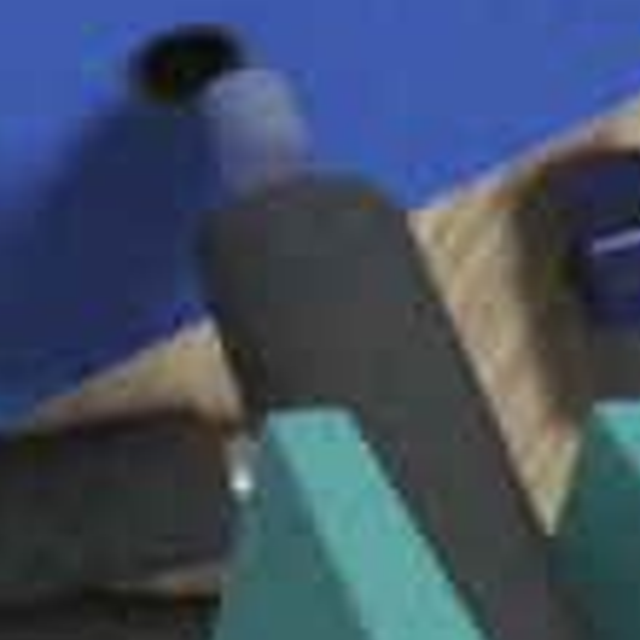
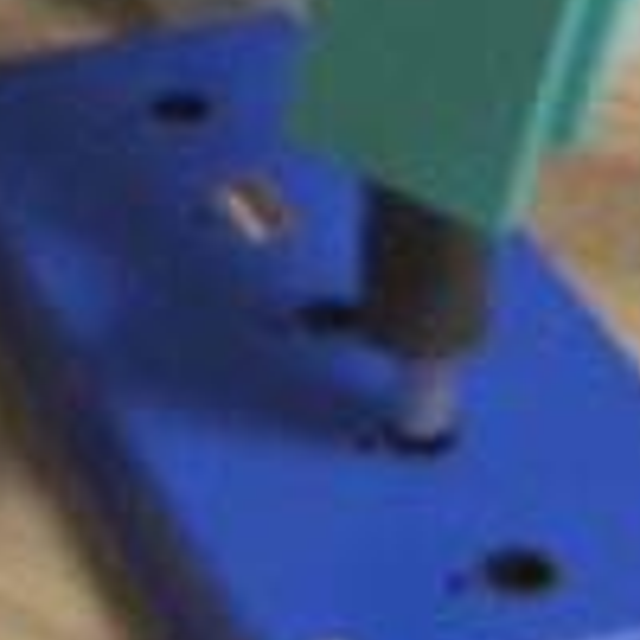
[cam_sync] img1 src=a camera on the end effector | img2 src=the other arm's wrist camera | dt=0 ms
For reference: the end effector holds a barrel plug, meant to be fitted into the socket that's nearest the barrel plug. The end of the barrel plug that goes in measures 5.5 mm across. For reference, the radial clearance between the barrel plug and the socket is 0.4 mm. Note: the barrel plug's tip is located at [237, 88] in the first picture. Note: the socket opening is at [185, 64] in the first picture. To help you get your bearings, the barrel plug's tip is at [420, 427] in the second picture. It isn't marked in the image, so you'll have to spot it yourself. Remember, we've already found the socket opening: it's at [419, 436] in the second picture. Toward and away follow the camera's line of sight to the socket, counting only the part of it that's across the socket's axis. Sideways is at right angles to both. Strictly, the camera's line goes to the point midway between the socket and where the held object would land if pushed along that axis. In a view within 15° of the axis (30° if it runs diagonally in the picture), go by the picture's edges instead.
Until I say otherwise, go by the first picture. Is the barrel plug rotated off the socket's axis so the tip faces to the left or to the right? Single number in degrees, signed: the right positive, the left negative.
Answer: +2
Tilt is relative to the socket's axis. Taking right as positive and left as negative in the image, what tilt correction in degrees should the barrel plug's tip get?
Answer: -2°
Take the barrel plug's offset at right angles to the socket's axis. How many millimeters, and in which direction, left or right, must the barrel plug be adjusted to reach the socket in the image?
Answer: 2.3 mm, left
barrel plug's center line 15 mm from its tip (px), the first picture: [320, 296]
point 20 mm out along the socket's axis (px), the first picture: [304, 338]
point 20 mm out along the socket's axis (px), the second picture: [426, 259]
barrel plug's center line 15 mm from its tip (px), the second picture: [424, 290]
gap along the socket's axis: 0.0027 m
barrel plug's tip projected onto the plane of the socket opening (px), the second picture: [419, 450]
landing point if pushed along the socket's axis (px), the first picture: [222, 54]
